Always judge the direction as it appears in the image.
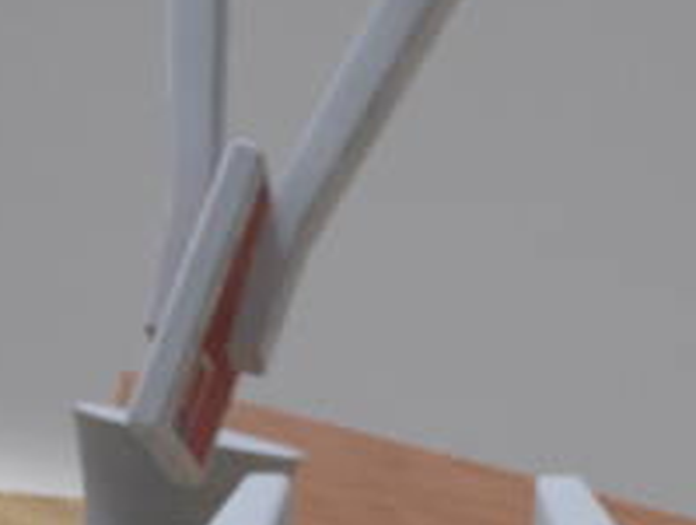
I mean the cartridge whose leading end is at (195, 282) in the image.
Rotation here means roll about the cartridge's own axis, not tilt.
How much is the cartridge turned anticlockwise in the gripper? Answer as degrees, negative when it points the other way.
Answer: -6
